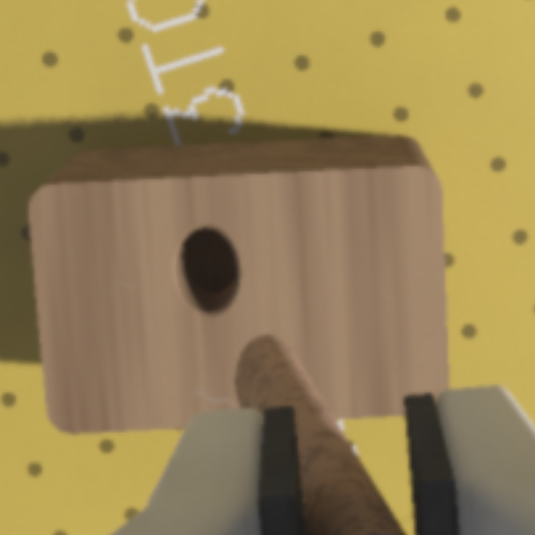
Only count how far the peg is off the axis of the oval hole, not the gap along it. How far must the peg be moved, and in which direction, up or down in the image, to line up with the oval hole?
5 mm up

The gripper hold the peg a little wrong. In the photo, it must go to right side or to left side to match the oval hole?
Left side

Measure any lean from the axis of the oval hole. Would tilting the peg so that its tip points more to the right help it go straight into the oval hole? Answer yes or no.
yes

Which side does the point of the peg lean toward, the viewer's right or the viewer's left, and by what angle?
The viewer's left, 8°

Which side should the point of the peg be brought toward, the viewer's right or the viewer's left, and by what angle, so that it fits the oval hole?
The viewer's right, 8°
